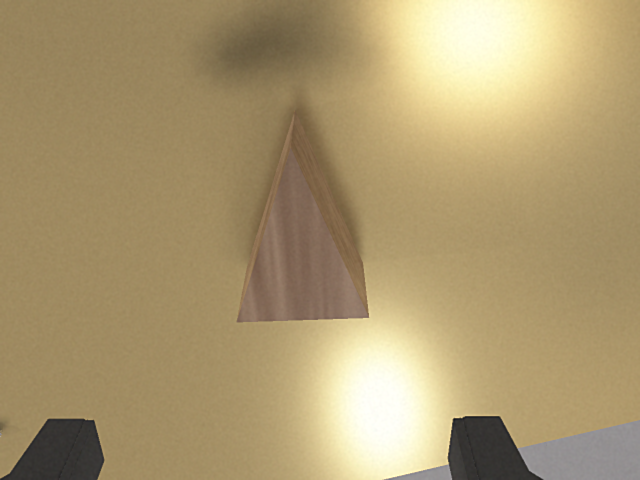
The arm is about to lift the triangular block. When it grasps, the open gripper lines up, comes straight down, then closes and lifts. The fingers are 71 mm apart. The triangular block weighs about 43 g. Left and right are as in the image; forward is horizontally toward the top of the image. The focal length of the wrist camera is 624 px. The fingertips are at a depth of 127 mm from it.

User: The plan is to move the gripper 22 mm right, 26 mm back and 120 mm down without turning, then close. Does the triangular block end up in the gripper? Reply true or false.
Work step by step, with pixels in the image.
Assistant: Open fingertips: (262, 247) and (443, 246)
Their height above the table: 22 mm
Way in: a finger hits the triangular block at (254, 283).
Answer: false

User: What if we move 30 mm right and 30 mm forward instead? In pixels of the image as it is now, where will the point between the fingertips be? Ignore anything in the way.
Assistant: (437, 320)

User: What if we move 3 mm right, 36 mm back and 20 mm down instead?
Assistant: (296, 476)
